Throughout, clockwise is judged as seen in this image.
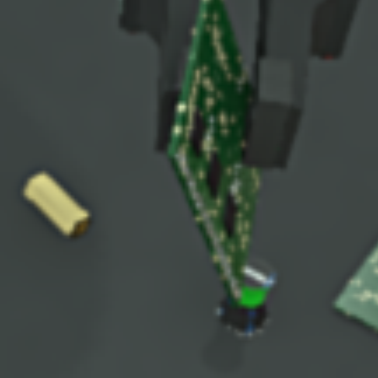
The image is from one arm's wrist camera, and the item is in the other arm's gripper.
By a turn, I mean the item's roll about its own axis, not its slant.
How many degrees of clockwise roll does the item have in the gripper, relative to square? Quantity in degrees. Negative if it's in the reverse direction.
-25
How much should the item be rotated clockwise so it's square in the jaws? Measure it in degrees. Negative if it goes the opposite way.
25
